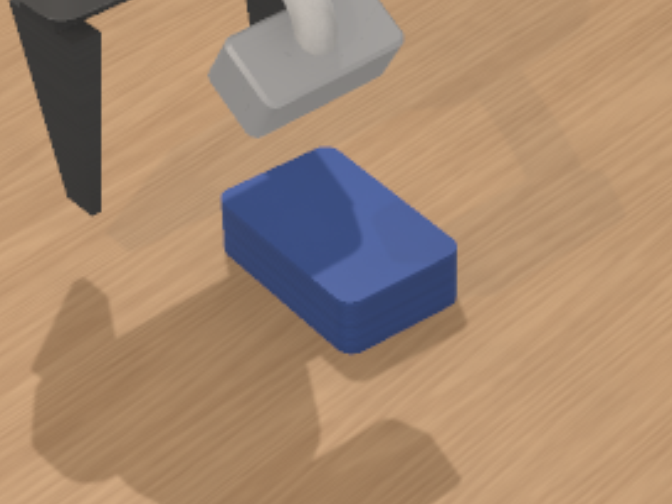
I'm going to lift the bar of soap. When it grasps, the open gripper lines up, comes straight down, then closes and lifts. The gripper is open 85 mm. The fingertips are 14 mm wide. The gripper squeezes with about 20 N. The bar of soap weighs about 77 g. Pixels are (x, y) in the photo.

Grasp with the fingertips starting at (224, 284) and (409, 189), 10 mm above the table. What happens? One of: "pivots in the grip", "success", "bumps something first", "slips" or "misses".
success
